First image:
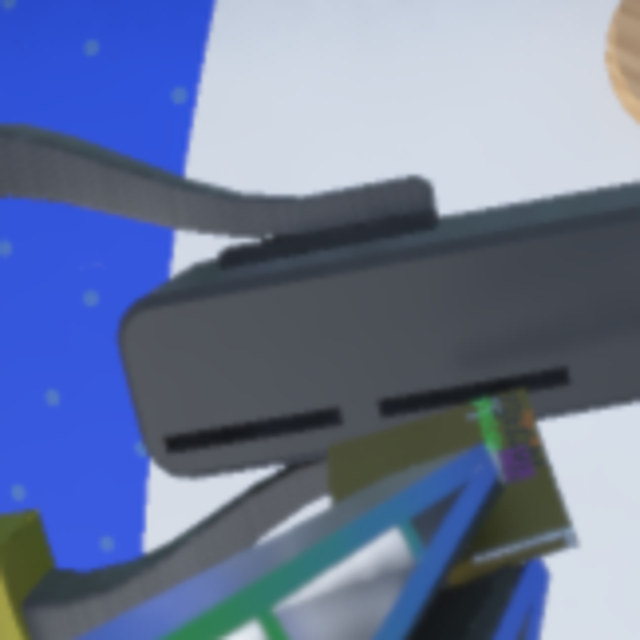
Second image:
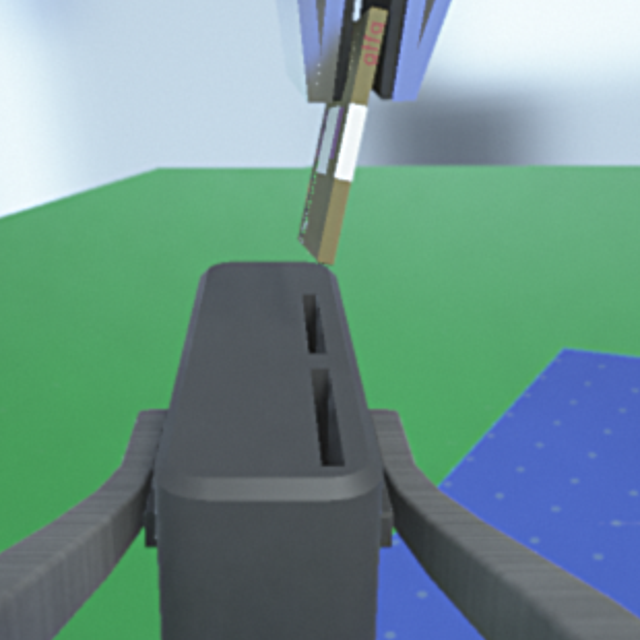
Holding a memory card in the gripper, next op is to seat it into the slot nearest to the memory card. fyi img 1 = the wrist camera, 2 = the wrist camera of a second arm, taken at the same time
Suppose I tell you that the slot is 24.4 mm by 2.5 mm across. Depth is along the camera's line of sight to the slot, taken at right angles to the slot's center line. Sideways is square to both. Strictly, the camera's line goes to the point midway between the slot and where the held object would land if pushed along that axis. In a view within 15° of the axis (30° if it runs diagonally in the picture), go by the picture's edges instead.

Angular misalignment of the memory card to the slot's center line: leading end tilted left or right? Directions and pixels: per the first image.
left
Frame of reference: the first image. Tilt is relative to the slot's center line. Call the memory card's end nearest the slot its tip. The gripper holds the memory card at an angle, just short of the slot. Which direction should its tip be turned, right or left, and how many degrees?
Right, 14 degrees
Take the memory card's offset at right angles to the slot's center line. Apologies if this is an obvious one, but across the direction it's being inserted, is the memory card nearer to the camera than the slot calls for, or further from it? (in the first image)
further
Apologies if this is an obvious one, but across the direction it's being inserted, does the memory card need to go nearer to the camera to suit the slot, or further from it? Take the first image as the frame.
nearer
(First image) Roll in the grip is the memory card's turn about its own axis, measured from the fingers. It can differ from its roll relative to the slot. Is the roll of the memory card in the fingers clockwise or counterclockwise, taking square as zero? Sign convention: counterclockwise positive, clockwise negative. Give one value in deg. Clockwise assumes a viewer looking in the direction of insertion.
-10
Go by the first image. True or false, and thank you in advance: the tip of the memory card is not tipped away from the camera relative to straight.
True
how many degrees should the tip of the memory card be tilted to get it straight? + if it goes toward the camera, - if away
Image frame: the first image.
-4°
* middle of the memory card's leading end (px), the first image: (428, 424)
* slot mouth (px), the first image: (473, 392)
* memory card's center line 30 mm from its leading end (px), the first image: (455, 563)
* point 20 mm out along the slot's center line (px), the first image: (455, 442)
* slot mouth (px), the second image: (313, 321)
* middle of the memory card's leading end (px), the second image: (313, 251)
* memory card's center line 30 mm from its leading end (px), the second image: (358, 36)
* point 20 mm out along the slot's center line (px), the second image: (315, 188)
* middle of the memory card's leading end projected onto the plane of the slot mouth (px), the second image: (312, 331)
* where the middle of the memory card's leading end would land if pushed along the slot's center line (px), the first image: (440, 395)
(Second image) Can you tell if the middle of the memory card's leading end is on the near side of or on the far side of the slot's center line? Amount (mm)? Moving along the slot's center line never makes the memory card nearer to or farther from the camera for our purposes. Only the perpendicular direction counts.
near side, 4 mm
